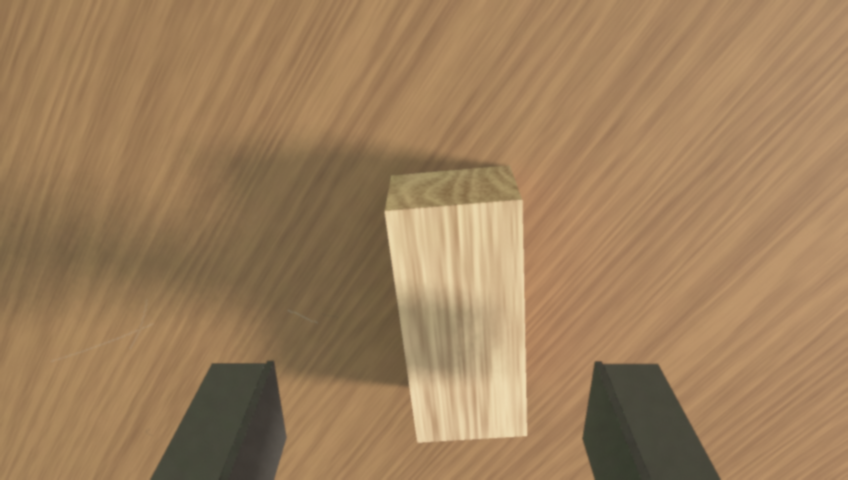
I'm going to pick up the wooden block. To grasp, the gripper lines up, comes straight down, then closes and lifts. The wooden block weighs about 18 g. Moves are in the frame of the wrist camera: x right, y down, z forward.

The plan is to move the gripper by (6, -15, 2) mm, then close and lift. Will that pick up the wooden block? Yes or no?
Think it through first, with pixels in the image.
Open fingertips: (314, 322) and (615, 322)
Their height above the table: 24 mm
Way in: clear.
Between the pads: nothing. They close 5 mm short of it.
Answer: No

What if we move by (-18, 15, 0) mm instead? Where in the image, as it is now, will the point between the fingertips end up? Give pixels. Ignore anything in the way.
(341, 476)

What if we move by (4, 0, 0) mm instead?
(452, 400)
